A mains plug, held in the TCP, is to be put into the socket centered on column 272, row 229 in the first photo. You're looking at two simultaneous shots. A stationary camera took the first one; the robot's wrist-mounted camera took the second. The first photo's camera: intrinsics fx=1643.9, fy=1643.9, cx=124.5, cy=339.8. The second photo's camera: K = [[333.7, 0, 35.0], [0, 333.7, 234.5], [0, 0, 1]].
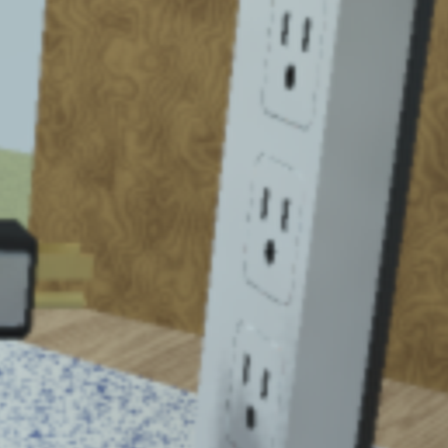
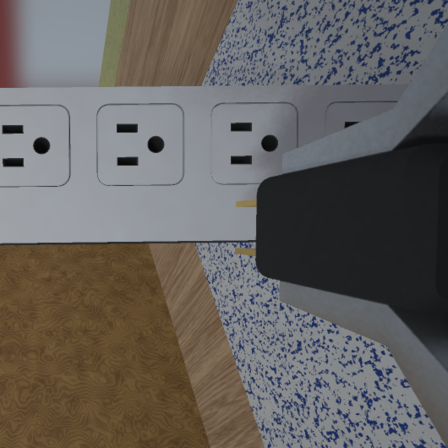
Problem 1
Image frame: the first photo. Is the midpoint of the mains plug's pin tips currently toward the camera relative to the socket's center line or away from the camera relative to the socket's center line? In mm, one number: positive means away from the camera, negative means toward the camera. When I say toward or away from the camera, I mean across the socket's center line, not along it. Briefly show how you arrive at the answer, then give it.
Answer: The first photo: tip at (84, 279), socket at (272, 229)
The second photo: tip at (264, 227), socket at (140, 144)
Let g be the gap along the axis, d the offset away from the first photo's camera, and s the offset downward in the first photo
s ≈ 13.6 mm
In the first photo it looks 49.4 mm out along the axis: 0.91 g + 0.41 d - 0.01 s = 49.4
In the second photo it looks 38.8 mm across the axis (down is positive): 0.92 d + 0.4 s = 38.8
Solving: g = 38.1 mm, d = 36.3 mm
So: +36.3
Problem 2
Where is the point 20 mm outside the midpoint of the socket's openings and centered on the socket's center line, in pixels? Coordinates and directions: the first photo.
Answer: (198, 228)
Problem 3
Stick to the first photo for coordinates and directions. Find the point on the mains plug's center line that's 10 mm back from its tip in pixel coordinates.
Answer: (48, 279)
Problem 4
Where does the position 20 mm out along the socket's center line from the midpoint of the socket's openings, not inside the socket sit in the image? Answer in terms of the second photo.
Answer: (160, 129)
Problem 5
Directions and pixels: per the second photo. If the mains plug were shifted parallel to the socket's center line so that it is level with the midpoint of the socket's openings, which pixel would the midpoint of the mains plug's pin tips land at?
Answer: (196, 227)
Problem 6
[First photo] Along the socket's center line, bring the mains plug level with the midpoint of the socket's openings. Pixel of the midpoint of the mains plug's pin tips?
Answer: (217, 280)
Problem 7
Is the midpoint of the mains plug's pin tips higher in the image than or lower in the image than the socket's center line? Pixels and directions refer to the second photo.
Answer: Lower
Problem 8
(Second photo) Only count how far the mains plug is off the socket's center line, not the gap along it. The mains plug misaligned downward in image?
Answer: Yes
